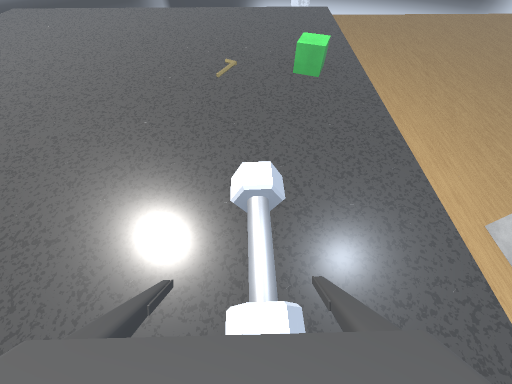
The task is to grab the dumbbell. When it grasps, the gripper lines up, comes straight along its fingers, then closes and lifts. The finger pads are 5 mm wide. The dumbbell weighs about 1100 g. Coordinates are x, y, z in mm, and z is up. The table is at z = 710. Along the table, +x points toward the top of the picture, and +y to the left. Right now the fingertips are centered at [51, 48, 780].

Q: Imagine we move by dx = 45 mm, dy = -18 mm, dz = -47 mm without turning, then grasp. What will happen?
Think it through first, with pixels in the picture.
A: Open fingertips: [218, 242] and [312, 240]
Their height above the table: 24 mm
Way in: clear.
The fingers overlap it by 20 mm from their tips.
Width at the pads: 23 mm
Once gripped, the pads press on it head-on.
Weight: about 1100 g
Center of mass: [260, 245]
The pads can hold that.
Answer: It's held firmly, and lifts cleanly.

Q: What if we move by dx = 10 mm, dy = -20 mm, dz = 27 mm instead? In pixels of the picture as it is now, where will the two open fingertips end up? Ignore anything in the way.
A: [195, 257] and [353, 253]

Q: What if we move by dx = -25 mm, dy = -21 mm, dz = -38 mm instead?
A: [211, 328] and [334, 325]

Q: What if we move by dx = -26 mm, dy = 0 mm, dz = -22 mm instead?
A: [176, 329] and [310, 326]

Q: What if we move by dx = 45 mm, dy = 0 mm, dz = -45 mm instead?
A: [200, 242] and [294, 239]

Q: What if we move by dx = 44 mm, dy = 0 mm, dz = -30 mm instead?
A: [196, 237] and [297, 234]

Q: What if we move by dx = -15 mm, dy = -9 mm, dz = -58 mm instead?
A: [202, 315] and [309, 312]
